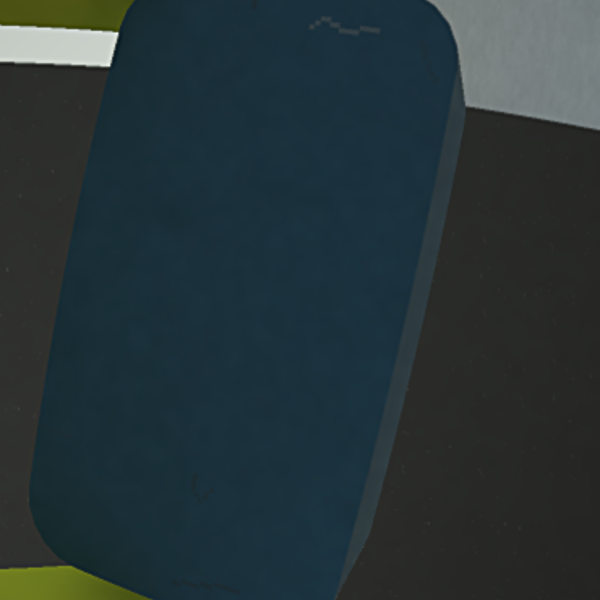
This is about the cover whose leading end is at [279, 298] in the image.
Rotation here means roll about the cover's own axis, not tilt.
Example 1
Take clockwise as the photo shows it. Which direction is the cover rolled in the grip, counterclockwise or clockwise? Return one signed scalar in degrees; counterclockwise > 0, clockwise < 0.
-13
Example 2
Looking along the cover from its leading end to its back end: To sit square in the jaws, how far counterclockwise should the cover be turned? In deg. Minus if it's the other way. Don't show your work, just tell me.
-13
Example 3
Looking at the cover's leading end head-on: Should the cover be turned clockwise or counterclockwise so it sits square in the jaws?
clockwise
